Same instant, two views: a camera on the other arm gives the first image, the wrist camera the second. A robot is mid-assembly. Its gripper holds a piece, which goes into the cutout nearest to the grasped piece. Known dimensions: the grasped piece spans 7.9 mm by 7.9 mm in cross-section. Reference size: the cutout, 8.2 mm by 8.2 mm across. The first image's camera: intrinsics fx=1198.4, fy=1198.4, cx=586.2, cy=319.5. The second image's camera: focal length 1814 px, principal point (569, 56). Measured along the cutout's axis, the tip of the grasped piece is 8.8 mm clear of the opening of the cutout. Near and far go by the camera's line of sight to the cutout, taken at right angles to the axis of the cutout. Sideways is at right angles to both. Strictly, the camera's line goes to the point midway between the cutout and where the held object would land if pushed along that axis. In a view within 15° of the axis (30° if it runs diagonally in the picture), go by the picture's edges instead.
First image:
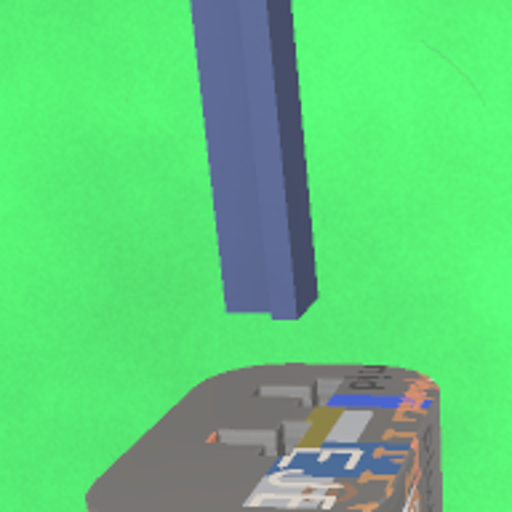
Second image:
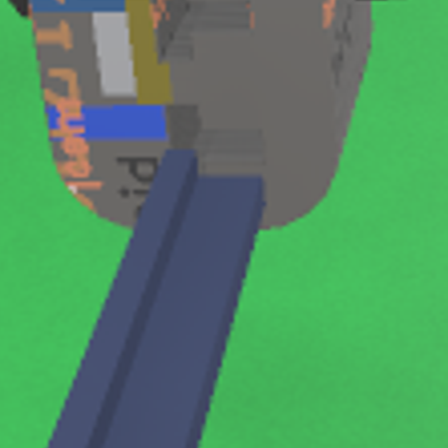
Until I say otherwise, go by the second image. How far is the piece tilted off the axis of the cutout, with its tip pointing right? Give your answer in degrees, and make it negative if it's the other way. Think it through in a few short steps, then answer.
Tip at (217, 190)
30 mm back along its center line: (148, 400)
If it were straight, that would be at (134, 400)
The difference has a component of 13.0 px right
At about 14.6 px/mm, that's 13.0 / 14.6 = 0.9 mm
Its tail end leans asin(0.9 / 30) = 2° that way, so its tip points left
Answer: -2
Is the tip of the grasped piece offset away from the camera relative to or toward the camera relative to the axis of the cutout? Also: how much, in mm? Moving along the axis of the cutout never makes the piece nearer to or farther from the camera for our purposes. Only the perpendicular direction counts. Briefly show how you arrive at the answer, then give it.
The second image: tip at (217, 190), cutout at (215, 146)
The first image: tip at (269, 309), cutout at (294, 390)
Let g be the gap along the axis, d the offset away from the second image's camera, and s the offset to the right in the second image
s ≈ 1.5 mm
In the second image it looks 3.4 mm out along the axis: 0.5 g + 0.87 d - 0.01 s = 3.4
In the first image it looks 8.3 mm out along the axis: 0.94 g + 0.25 d + 0.22 s = 8.3
Solving: g = 8.8 mm, d = -1.1 mm
Answer: 1.1 mm toward
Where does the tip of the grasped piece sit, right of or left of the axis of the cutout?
Right
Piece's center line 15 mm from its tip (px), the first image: (253, 160)
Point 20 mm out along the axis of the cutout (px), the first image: (281, 198)
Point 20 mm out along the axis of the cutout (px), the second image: (167, 264)
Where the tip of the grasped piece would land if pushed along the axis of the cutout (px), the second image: (236, 142)
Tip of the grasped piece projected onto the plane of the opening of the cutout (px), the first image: (275, 391)
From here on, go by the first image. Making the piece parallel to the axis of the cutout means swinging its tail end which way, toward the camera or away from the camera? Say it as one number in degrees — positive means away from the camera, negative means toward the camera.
-1
